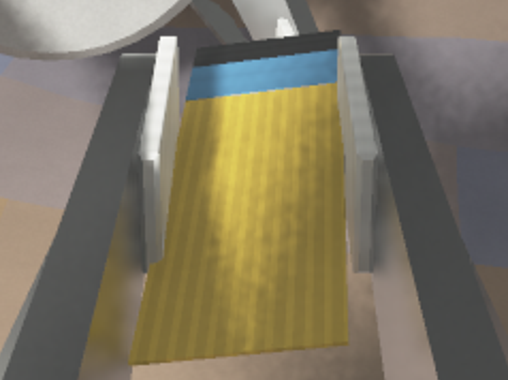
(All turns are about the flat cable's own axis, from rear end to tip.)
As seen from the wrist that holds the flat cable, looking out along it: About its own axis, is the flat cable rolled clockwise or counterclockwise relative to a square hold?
counterclockwise
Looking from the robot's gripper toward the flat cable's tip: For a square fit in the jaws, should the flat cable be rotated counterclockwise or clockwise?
clockwise
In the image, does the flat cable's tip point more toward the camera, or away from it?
away
